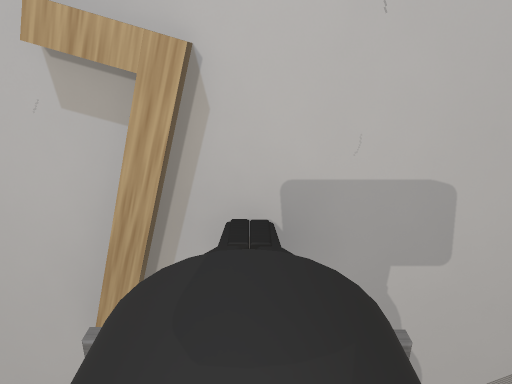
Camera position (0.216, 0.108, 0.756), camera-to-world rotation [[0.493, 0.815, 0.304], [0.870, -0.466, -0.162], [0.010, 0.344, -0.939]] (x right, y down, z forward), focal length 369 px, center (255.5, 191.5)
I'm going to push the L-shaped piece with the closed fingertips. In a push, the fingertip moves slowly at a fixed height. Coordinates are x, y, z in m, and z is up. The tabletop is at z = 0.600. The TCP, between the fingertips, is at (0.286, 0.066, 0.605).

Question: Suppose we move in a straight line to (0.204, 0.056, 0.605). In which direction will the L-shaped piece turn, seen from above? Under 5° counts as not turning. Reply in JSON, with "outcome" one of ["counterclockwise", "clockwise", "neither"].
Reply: {"outcome": "counterclockwise"}

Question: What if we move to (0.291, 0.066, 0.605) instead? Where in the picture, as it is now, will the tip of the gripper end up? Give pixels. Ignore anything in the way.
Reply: (254, 253)
